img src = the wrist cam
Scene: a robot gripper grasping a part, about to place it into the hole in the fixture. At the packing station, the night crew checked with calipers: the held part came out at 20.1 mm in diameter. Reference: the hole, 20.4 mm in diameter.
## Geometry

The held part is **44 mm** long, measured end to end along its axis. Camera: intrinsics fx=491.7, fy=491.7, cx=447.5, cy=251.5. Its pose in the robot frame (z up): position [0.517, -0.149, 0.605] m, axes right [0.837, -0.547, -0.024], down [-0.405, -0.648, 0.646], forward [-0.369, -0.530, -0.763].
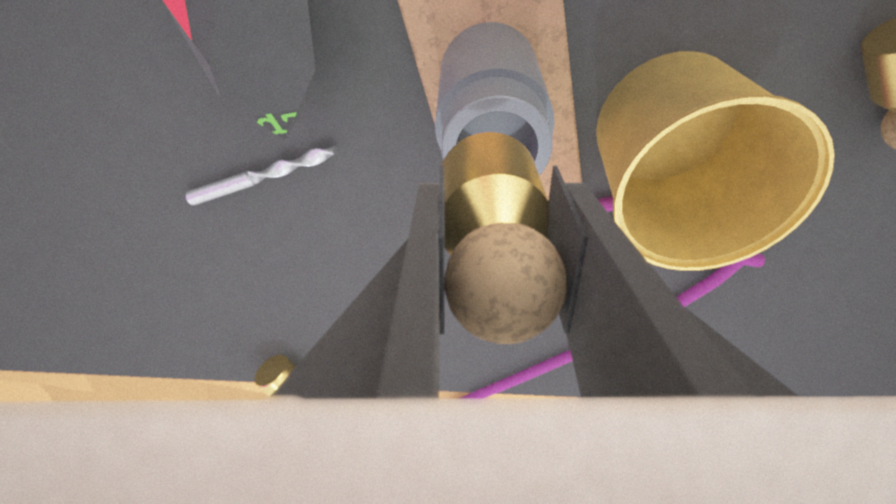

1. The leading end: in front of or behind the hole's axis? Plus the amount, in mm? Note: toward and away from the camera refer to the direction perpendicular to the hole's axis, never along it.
5.3 mm in front

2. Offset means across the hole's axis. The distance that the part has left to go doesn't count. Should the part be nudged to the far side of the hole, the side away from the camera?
Yes

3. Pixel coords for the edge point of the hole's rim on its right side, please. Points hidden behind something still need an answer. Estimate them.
(538, 145)

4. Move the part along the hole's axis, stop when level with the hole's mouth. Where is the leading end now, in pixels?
(484, 131)

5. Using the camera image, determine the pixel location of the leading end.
(487, 177)

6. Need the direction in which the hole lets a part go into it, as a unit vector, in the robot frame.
[0.00, 0.00, -1.00]

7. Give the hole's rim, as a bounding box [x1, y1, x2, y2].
[455, 111, 538, 185]

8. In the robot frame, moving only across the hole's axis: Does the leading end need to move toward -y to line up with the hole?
Yes

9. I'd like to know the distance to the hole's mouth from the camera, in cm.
12.4 cm

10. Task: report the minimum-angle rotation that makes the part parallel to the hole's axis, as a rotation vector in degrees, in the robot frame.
[4, -4, 0]

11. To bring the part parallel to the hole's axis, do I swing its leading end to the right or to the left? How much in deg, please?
2° right

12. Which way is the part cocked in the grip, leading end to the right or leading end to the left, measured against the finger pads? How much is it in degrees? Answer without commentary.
0°

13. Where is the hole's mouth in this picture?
(496, 150)

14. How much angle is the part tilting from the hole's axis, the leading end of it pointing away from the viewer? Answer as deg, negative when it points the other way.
5

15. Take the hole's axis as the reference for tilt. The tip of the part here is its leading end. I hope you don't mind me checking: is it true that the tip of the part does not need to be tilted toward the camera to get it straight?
No

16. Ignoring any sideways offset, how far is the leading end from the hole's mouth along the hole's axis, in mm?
20.7 mm
